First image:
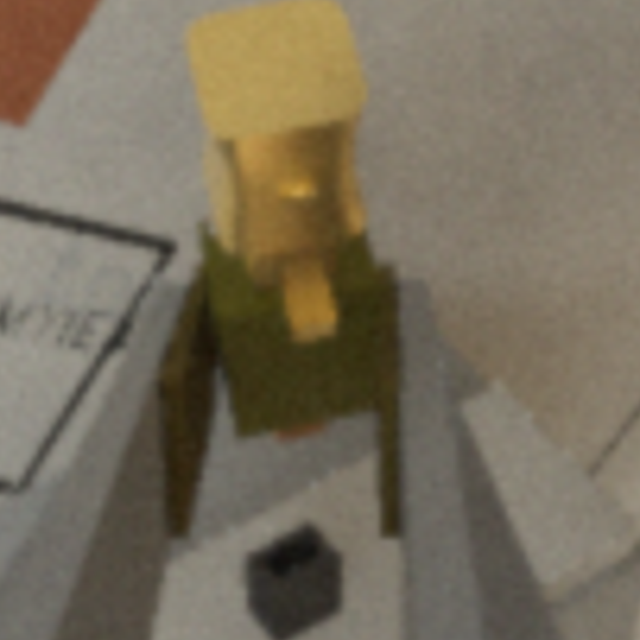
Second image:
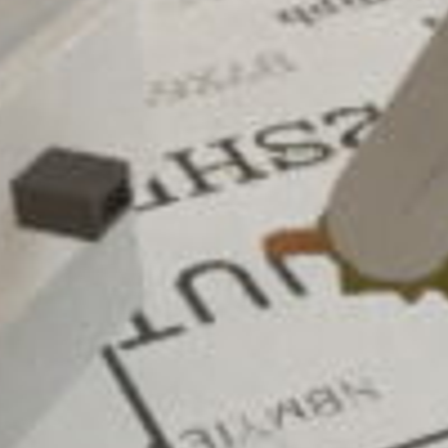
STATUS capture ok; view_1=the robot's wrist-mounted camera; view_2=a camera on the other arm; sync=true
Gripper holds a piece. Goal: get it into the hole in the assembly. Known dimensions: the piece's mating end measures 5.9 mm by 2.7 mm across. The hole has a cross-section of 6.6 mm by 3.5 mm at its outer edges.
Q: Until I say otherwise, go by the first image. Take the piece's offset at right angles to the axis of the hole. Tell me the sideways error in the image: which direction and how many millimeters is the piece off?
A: Right, 2 mm
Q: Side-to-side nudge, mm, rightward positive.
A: -2 mm
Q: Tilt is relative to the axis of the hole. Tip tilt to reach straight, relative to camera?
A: 13° toward the camera.
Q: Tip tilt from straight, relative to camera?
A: 13° away from the camera.
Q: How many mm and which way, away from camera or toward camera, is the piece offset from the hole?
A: 1 mm away from the camera.
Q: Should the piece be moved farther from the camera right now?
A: No
